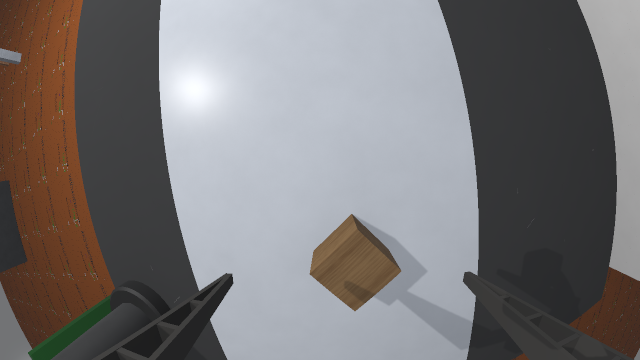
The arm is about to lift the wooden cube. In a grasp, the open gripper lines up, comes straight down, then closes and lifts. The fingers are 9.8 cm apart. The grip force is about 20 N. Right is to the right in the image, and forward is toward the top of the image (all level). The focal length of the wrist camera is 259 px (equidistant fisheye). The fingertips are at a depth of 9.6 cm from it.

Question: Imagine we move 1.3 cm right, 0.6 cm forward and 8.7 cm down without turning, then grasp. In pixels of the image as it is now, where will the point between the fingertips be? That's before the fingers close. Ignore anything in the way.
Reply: (360, 217)

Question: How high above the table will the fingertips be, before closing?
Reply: 2.2 cm

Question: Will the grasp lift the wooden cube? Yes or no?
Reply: No
